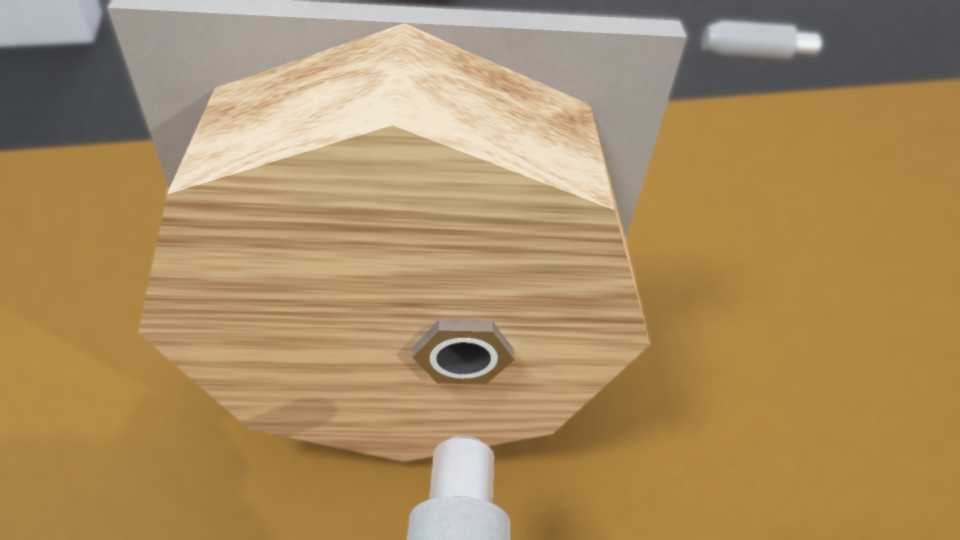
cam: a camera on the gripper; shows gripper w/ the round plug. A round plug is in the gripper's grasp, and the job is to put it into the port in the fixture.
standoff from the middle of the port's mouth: 19.6 mm
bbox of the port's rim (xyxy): [436, 342, 491, 374]
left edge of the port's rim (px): [436, 358]
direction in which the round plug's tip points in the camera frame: [0.04, -0.69, 0.72]
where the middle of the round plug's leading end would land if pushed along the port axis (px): [463, 358]
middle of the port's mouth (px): [463, 358]
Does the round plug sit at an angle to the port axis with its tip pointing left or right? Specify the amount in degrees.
3.4° right
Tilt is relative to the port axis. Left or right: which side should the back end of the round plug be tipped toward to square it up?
Right
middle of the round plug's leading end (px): [464, 447]
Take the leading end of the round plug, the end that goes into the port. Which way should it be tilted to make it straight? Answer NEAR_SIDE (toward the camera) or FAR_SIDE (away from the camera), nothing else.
NEAR_SIDE
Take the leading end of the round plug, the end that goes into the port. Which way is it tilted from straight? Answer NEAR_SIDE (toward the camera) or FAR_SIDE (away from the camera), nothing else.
FAR_SIDE
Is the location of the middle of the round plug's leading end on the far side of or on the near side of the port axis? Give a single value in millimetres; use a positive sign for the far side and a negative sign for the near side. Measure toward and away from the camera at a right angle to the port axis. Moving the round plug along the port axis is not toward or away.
0.0
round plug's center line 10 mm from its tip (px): [461, 498]
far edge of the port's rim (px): [463, 374]
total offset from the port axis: 0.0 mm
